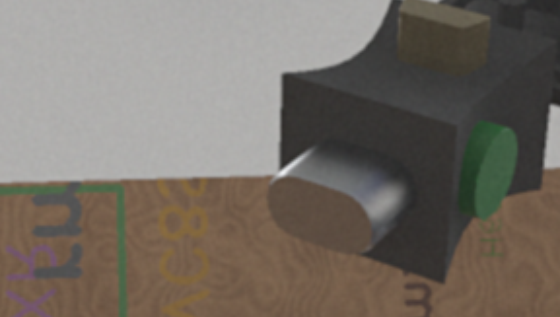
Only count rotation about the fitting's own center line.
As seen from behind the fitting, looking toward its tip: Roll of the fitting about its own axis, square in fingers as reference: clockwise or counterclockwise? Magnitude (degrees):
counterclockwise, 25°
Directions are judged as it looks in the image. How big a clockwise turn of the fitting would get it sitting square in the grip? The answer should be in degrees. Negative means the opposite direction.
-25
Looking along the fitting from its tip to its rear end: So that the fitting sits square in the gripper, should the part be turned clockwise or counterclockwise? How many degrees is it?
counterclockwise, 25°
